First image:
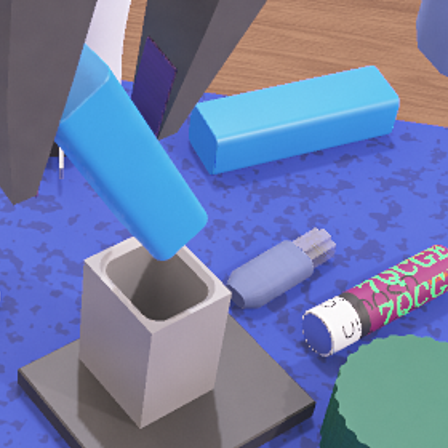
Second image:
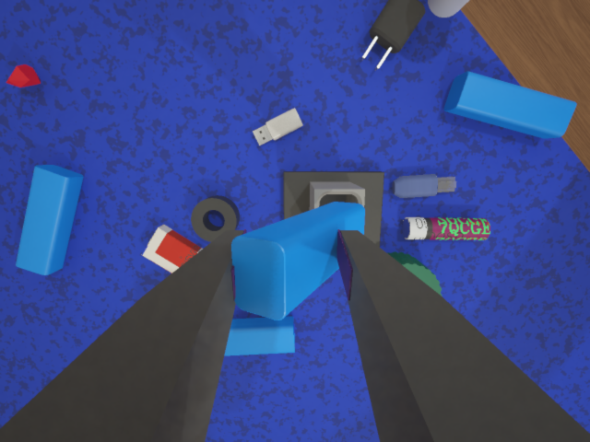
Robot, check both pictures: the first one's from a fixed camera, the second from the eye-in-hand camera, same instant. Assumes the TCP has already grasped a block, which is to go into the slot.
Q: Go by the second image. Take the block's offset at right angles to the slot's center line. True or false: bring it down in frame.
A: True
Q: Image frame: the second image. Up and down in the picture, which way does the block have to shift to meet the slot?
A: Down
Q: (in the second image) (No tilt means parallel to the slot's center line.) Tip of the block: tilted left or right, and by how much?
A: Right by 30°
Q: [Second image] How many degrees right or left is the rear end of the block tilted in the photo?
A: 30° left.
